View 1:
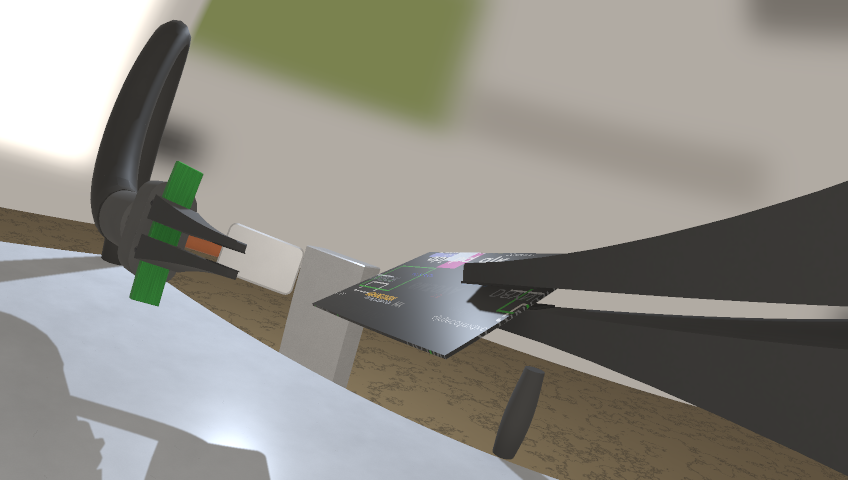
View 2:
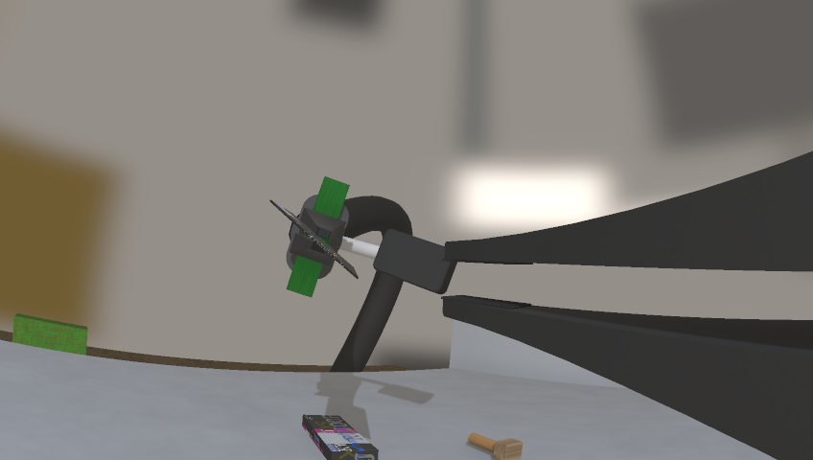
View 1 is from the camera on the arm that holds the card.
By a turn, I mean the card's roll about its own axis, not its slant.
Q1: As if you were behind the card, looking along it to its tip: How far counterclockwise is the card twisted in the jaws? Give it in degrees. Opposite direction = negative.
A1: +22

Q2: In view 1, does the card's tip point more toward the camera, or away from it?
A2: Away

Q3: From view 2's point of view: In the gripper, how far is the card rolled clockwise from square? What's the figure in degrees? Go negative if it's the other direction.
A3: +22

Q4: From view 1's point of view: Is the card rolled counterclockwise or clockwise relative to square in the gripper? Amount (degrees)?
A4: Counterclockwise, 22 degrees

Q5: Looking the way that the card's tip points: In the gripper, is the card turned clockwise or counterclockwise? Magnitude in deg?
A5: Counterclockwise, 22 degrees
